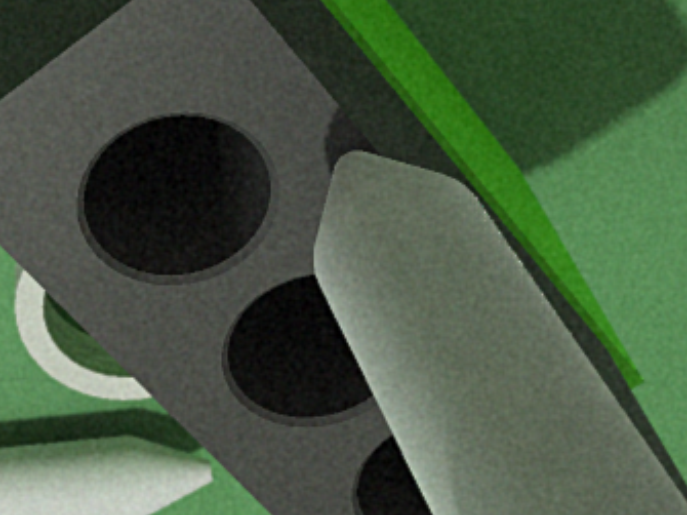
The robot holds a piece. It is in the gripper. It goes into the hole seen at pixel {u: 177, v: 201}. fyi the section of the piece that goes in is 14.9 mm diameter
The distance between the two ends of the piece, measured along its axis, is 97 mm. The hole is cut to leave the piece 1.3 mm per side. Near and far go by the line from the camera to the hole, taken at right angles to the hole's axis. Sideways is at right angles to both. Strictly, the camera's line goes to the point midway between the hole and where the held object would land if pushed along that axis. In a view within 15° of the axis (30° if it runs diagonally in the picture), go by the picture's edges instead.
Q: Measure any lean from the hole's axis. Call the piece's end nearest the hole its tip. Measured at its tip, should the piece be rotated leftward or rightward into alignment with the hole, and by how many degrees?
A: Rightward, 4°

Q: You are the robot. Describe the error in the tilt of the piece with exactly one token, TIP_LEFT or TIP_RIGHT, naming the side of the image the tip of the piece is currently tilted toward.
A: TIP_LEFT

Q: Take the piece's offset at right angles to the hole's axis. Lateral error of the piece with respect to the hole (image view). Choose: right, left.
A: Right

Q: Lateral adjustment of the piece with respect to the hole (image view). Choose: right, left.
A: Left

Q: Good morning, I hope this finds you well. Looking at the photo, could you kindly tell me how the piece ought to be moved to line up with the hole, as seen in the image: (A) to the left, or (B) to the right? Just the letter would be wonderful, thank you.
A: A
